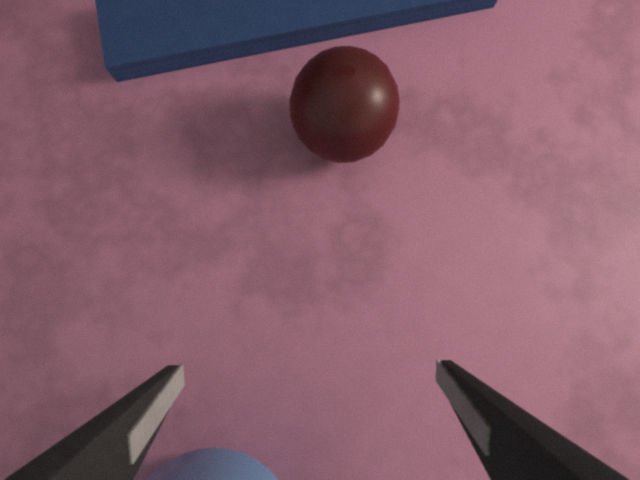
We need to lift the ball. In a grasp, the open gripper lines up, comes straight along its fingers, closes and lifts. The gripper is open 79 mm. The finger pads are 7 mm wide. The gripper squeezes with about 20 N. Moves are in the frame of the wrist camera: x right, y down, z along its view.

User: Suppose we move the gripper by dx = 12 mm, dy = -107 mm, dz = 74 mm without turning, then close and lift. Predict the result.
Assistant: It's held firmly, and lifts cleanly.

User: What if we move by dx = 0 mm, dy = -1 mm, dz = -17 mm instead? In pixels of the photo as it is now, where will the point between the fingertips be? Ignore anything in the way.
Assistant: [309, 393]

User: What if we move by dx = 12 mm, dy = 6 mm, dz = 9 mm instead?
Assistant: [346, 380]

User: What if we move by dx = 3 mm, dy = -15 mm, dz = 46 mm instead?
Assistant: [321, 301]

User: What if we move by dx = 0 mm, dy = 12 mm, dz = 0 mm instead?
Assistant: [311, 410]

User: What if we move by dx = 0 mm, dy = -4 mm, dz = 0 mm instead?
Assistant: [311, 357]

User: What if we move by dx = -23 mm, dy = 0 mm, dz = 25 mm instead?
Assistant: [251, 348]

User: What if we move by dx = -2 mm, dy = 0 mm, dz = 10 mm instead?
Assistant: [307, 361]
